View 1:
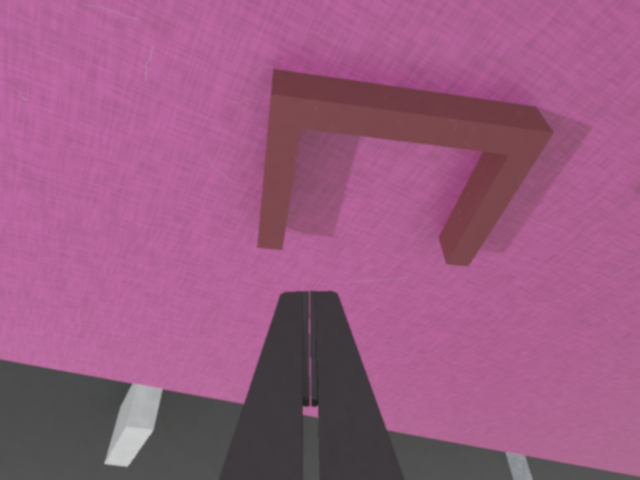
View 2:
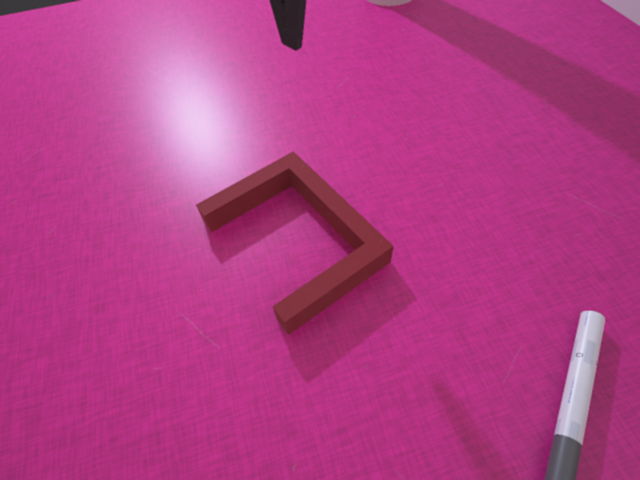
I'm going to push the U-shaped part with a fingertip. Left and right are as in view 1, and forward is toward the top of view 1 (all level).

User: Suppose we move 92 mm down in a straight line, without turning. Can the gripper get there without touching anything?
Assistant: Yes.
